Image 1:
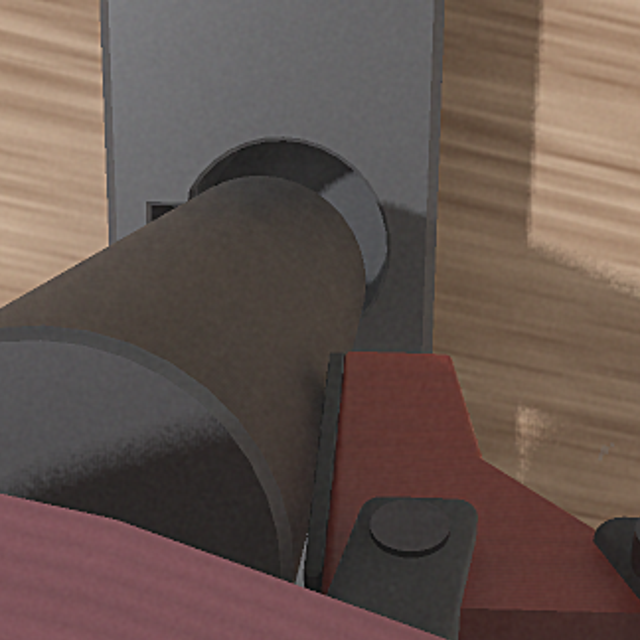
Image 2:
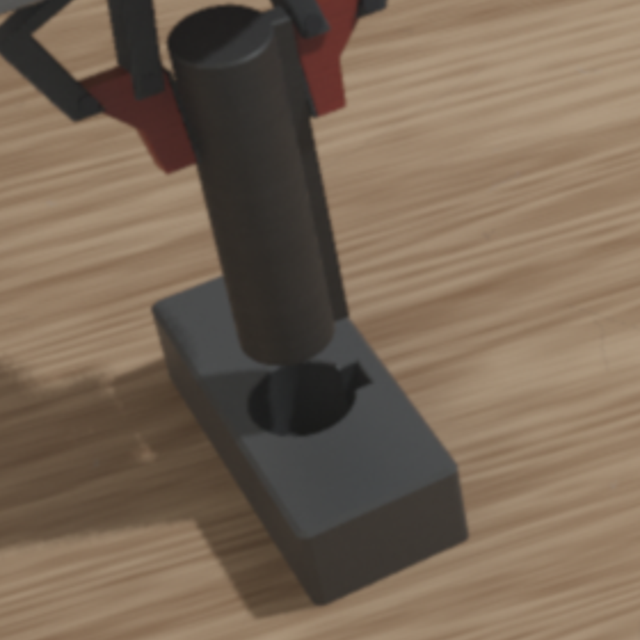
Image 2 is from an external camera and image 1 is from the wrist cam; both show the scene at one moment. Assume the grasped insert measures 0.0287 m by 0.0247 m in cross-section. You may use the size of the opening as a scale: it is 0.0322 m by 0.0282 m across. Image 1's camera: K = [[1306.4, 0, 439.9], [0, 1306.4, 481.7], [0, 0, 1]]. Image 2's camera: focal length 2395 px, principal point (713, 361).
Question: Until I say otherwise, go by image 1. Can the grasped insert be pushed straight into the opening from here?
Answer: Yes. It's lined up and straight, so guide it straight in.
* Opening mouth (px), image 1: (283, 247)
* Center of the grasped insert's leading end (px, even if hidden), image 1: (263, 279)
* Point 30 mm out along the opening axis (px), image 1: (257, 281)
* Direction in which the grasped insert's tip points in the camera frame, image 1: [-0.01, -0.30, 0.95]
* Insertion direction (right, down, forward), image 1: [-0.01, -0.30, 0.95]
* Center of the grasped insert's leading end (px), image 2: (287, 334)
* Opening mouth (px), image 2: (301, 397)
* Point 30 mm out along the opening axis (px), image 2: (283, 313)
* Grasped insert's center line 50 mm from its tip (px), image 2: (253, 184)
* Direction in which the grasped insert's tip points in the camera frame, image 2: [0.04, 0.72, 0.69]
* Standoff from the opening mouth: 2.2 cm
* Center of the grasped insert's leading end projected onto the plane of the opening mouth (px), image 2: (301, 394)
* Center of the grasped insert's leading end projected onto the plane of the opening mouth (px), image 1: (282, 254)
